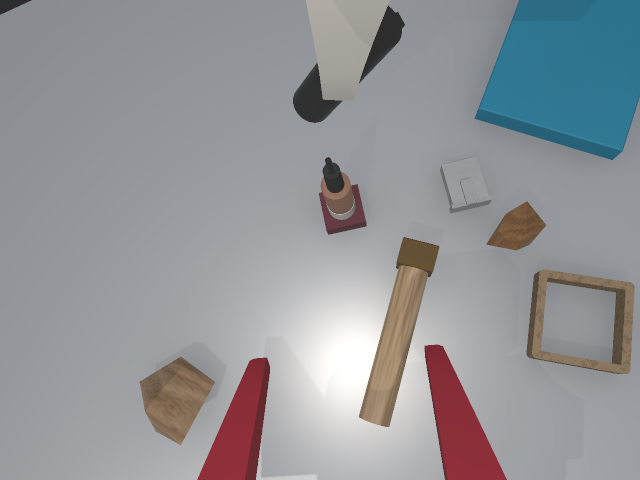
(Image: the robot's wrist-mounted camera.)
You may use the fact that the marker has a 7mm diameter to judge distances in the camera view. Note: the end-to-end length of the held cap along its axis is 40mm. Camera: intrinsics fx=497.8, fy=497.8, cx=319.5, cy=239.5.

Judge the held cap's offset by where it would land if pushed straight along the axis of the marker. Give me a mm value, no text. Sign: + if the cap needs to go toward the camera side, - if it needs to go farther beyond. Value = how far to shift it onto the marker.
6.3

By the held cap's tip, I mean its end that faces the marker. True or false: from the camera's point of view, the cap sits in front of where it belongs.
False

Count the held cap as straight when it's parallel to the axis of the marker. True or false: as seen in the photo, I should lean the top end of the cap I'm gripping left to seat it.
True

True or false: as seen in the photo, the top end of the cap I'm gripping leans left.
False

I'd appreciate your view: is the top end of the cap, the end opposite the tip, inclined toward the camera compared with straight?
Yes

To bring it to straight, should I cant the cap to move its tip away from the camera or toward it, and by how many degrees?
Tip toward the camera, 10°
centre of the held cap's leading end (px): [311, 104]
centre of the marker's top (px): [328, 159]
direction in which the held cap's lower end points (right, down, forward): [-0.39, 0.20, 0.90]
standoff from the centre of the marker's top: 27.1 mm
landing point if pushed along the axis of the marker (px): [322, 143]
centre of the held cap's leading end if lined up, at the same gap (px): [317, 123]
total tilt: 30 degrees
